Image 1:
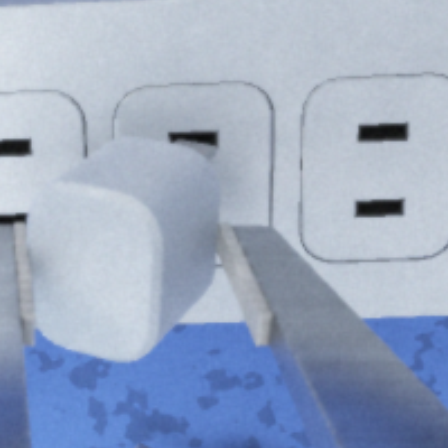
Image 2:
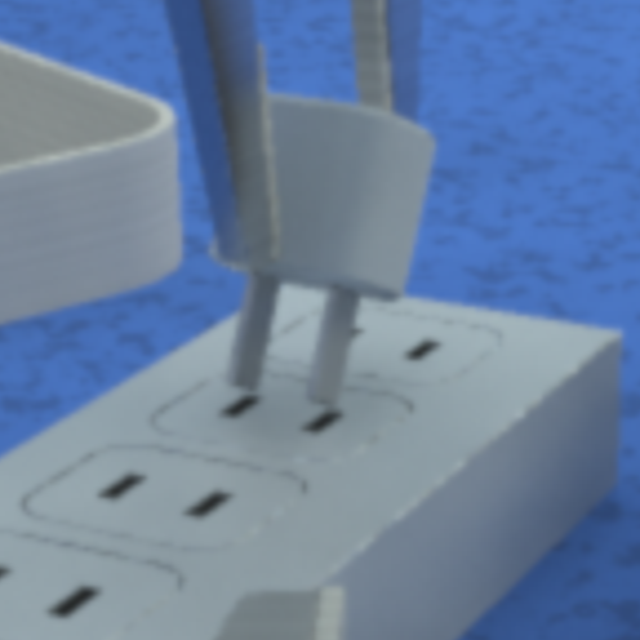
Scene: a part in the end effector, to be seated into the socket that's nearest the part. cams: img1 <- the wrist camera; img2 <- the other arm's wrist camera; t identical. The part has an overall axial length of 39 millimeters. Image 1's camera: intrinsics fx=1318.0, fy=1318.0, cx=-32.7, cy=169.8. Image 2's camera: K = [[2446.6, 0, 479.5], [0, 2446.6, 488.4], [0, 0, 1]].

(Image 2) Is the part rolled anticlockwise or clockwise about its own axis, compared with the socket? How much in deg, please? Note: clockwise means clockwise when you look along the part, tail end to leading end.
clockwise, 4 degrees
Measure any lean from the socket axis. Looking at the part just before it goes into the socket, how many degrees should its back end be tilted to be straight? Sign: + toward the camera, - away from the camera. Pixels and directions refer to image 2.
+24°
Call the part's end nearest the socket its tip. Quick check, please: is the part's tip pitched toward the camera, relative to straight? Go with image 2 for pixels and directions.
Yes
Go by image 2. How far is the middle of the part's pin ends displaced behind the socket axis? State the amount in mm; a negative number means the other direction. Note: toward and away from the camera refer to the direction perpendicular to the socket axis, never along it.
+0.1
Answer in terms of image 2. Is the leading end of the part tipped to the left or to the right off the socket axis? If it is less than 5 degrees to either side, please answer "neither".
left
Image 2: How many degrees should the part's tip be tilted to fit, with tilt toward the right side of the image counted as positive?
14°
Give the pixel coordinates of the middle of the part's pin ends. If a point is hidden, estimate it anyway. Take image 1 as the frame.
[195, 184]
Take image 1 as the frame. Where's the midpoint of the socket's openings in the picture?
[193, 178]
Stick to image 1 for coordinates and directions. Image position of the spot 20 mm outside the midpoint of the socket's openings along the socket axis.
[208, 225]
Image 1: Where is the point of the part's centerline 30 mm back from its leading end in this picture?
[115, 252]
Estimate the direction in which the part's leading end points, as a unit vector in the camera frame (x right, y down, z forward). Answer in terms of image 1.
[0.51, -0.31, 0.81]
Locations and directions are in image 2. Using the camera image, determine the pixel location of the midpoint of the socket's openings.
[281, 413]
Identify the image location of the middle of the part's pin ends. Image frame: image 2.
[280, 395]
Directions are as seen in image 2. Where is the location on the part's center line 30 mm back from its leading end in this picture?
[327, 177]
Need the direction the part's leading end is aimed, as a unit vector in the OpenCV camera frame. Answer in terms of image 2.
[-0.21, 0.98, -0.01]
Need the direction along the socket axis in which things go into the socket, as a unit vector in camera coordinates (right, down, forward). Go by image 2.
[0.00, 0.91, 0.41]
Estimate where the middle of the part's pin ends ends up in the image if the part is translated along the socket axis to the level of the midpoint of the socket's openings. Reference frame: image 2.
[281, 413]
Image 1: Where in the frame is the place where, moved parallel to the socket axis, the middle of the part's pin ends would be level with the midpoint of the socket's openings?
[193, 178]
